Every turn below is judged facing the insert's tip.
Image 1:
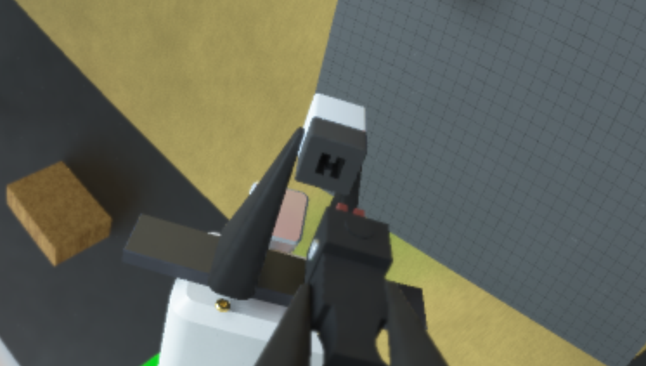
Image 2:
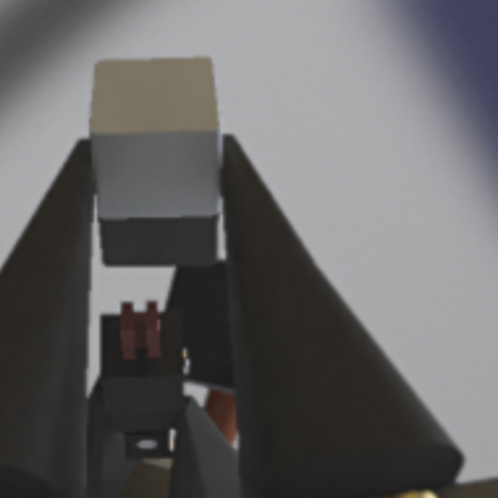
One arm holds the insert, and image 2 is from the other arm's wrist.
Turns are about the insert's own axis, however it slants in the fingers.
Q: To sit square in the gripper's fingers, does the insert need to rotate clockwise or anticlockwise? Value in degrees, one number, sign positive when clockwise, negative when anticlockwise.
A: 22.6

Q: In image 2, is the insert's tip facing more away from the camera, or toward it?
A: Toward
